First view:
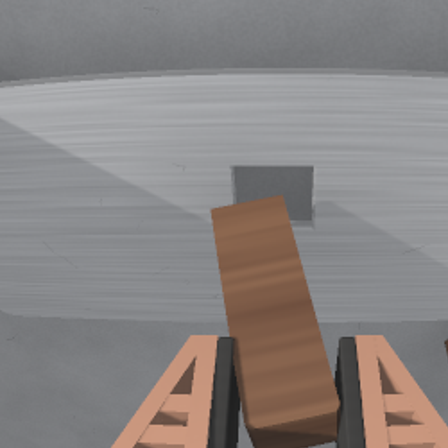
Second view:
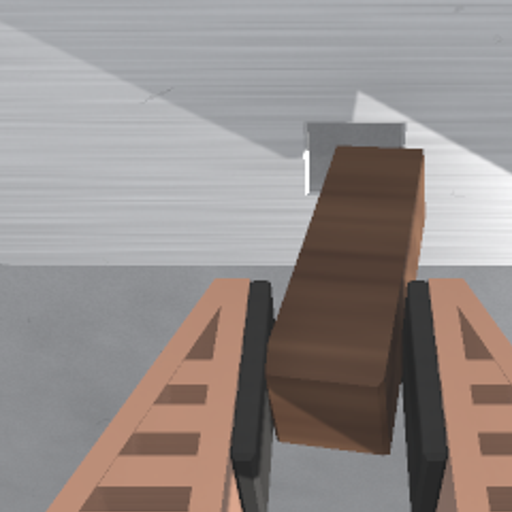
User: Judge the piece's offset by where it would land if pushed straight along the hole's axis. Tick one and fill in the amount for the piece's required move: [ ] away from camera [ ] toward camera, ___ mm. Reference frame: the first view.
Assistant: Toward camera, 1.5 mm

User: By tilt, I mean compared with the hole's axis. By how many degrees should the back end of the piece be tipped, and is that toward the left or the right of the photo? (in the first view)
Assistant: 11°, toward the left.

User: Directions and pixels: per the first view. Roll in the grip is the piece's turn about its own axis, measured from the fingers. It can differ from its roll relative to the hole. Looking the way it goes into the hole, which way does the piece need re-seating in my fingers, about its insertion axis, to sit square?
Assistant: Clockwise

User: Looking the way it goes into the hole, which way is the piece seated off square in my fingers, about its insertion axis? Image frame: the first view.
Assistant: Counterclockwise

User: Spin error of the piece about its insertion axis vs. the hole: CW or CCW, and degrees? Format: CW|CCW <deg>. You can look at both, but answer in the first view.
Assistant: CCW 6

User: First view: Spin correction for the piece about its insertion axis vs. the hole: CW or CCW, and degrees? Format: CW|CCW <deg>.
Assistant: CW 6

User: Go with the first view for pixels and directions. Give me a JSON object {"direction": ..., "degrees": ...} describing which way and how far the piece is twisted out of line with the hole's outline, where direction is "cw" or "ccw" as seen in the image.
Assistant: {"direction": "ccw", "degrees": 6}

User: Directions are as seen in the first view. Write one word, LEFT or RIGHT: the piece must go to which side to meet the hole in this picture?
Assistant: RIGHT

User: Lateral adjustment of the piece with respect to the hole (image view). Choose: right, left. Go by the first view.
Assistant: Right

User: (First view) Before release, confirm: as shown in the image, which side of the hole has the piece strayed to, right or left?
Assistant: Left

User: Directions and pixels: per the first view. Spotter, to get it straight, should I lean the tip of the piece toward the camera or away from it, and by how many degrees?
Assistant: Away from the camera, 6°
